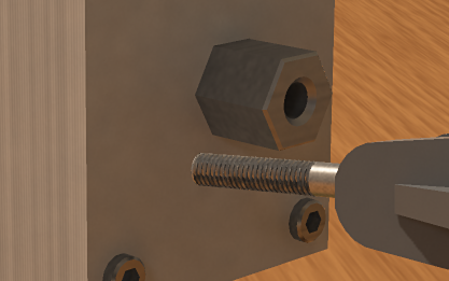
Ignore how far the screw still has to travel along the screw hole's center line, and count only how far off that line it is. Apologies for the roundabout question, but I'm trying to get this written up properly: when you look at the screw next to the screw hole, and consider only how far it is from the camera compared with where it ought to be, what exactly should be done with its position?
Move it farther from the camera
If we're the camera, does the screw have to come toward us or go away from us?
away from us
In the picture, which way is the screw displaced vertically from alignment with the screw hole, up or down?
Down
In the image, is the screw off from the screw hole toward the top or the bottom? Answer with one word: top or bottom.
bottom
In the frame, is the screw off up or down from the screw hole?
down
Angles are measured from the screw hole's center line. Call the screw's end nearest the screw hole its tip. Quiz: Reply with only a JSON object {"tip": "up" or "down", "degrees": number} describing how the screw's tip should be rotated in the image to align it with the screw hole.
{"tip": "up", "degrees": 8}
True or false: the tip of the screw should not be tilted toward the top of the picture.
False
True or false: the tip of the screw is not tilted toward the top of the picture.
True
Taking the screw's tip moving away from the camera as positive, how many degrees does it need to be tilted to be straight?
6°
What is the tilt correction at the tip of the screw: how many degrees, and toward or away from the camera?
6° away from the camera
